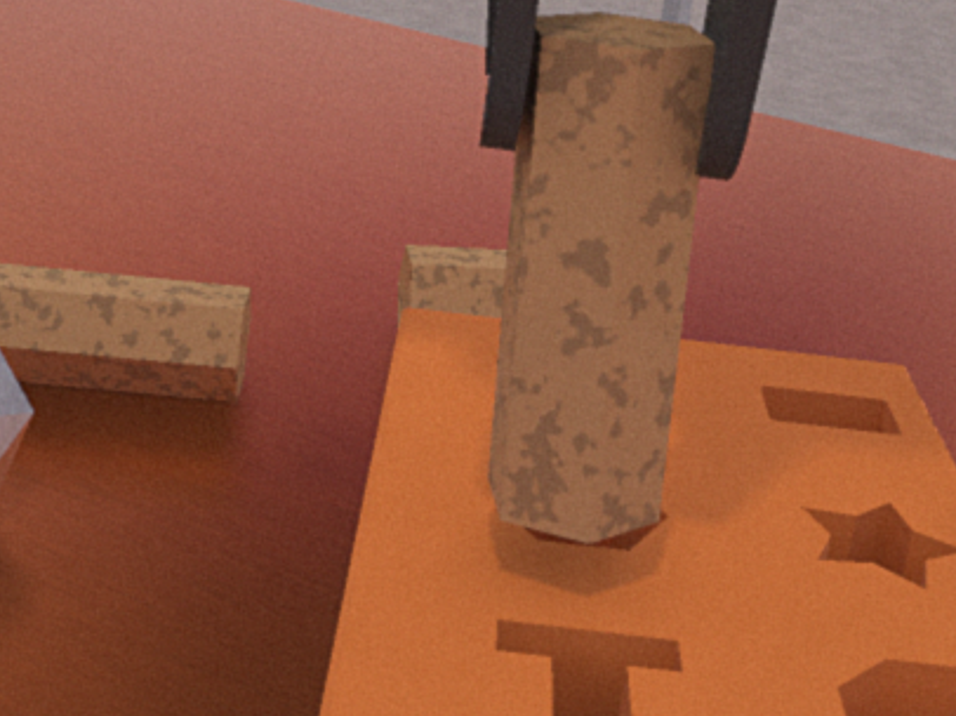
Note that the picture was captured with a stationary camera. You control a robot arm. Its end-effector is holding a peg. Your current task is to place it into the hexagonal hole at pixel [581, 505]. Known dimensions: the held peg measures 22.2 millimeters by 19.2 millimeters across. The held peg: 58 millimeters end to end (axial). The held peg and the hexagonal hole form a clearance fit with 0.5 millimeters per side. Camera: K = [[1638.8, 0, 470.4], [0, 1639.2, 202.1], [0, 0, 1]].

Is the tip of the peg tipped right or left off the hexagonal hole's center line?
Right
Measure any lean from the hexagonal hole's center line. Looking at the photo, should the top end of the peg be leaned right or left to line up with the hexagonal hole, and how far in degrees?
Right, 2°
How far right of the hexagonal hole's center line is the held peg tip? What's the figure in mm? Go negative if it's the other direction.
-1.3
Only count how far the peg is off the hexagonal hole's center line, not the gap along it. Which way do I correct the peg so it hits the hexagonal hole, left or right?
right
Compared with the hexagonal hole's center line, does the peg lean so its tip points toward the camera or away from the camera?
Toward
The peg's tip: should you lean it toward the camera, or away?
away
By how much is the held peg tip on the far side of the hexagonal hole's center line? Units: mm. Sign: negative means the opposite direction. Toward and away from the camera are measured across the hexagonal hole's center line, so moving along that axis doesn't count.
-14.1
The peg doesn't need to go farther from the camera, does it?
Yes, it does.
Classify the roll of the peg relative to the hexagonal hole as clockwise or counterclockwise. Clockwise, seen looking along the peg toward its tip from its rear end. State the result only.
Clockwise
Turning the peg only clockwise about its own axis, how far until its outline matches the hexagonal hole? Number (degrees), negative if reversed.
-21
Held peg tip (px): (571, 498)
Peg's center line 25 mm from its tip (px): (590, 306)
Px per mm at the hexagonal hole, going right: 7.6
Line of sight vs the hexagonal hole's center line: 61°
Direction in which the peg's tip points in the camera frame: [-0.07, 0.96, 0.29]
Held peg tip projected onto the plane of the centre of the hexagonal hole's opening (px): (562, 559)
